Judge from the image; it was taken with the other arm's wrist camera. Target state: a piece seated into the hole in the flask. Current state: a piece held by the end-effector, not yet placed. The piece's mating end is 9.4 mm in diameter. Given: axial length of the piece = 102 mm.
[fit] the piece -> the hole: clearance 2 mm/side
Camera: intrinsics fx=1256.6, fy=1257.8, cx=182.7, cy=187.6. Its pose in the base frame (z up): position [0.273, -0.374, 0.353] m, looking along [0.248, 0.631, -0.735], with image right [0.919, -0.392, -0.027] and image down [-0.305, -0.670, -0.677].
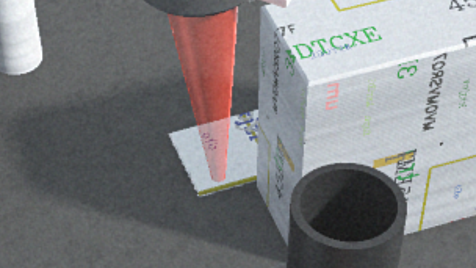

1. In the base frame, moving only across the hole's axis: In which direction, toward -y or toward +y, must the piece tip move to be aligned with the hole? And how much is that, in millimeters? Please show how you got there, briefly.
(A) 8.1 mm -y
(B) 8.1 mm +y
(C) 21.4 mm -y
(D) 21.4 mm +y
Move to the right ≈ 17.8 mm, along [0.88, -0.47, 0.00]
Move away from the viewer ≈ 0.3 mm, along [0.47, 0.88, 0.00]
y: 17.8 × -0.47 + 0.3 × 0.88 = -8.1 mm
Answer: A
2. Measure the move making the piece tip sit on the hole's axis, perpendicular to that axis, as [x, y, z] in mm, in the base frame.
[15.8, -8.2, 0.0]
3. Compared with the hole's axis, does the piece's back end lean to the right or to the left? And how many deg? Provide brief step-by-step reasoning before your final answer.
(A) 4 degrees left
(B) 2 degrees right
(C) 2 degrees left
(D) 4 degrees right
Tip at x=218, y=177
20 mm back along its center line: x=207, y=58
If it were straight, that would be at x=217, y=66
The difference has a component of 11.3 px to the left
At about 8.04 px/mm, that's 11.3 / 8.04 = 1.4 mm
Its back end leans asin(1.4 / 20) = 4° that way, so its tip points to the right
Answer: A
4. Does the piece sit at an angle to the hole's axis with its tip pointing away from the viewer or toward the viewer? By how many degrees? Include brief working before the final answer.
If it were straight, the piece would be seen about 43° from end-on
It's seen about 48° from end-on
Its back end leans 48 - 43 = 5° away from the viewer, so its tip points toward the viewer
Answer: toward, 5 degrees
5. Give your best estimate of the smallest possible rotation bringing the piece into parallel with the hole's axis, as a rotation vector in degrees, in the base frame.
[6, 1, 0]
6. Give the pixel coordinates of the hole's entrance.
x=348, y=204
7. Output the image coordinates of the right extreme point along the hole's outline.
x=397, y=206
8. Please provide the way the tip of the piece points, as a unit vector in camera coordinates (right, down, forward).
[0.09, 0.74, 0.67]
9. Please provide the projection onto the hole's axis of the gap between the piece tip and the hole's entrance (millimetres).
4.5 mm
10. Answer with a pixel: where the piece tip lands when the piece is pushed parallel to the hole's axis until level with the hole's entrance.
x=218, y=199
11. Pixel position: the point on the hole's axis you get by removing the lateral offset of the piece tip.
x=350, y=182
